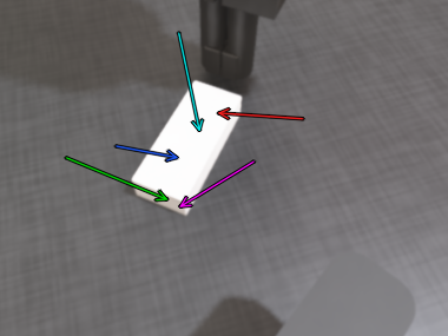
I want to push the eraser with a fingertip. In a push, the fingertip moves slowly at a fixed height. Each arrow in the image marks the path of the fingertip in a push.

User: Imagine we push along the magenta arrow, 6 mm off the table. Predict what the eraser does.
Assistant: It slides, and turns clockwise by about 20° (seen from above).
